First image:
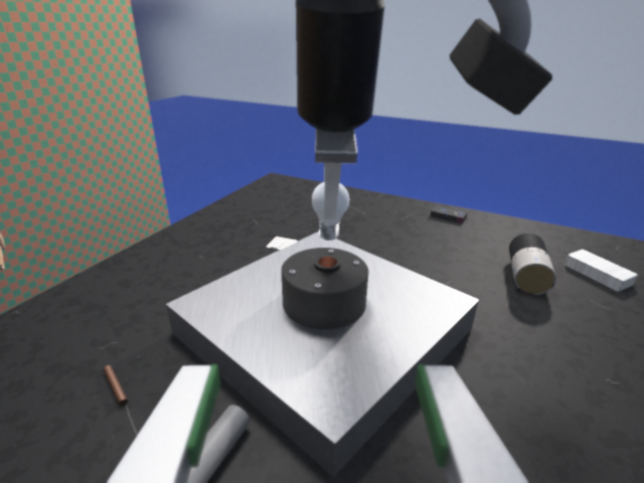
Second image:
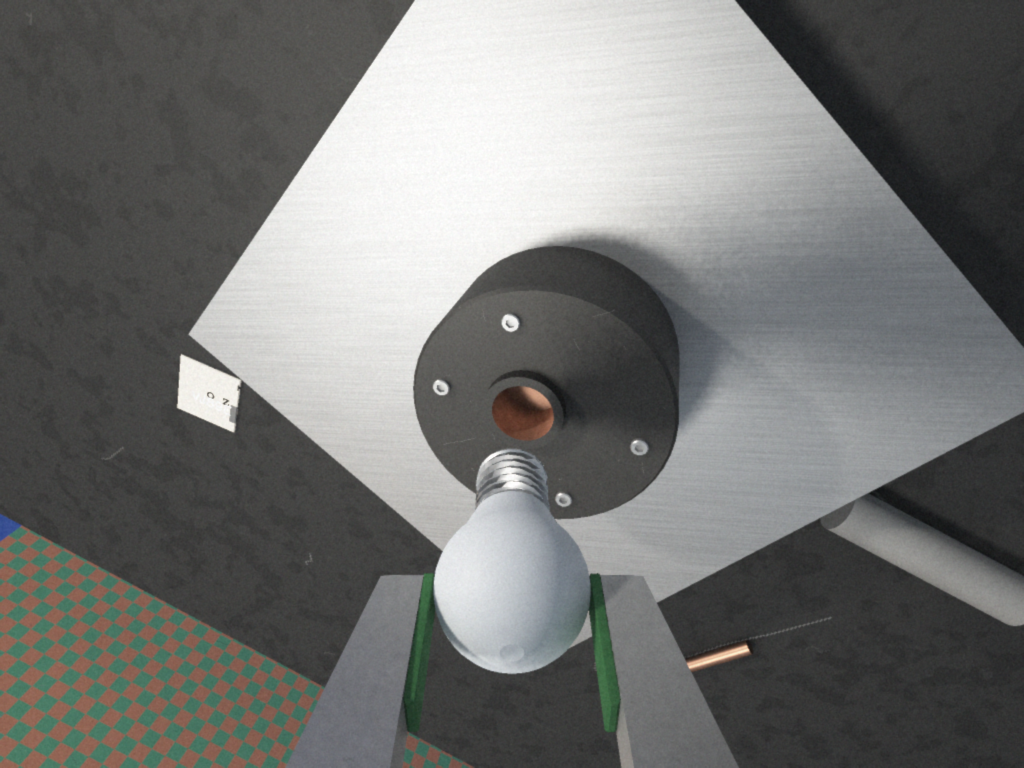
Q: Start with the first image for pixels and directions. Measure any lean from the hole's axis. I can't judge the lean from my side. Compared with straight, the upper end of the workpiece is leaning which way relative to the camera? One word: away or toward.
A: toward
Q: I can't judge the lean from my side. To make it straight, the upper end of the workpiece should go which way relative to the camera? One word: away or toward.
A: away
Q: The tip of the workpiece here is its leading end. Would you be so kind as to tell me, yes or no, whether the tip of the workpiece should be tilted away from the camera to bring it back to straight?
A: No
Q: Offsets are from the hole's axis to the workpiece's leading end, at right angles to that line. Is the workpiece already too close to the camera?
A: Yes
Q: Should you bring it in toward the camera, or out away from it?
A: Out away from it
